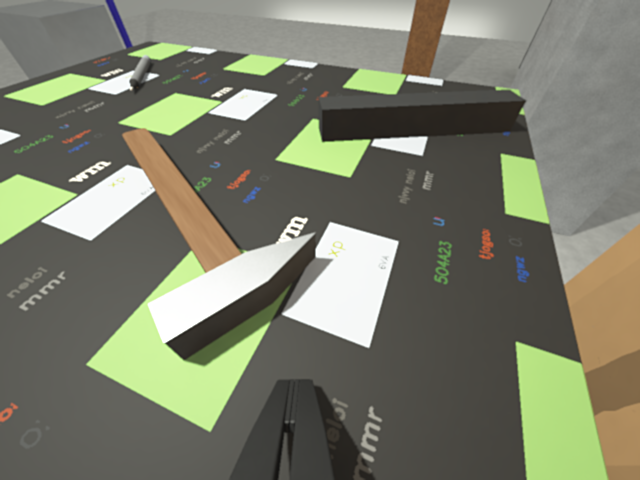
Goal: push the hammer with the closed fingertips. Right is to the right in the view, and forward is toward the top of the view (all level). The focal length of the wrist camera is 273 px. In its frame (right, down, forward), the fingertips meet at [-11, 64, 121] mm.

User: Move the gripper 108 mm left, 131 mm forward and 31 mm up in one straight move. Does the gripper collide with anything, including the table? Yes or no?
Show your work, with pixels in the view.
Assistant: Path of the gripper's tip: [295, 383] to [143, 159]
Height above the table: 5 mm to 36 mm
After 39 mm, a finger hits the hammer at [232, 311].
Answer: Yes
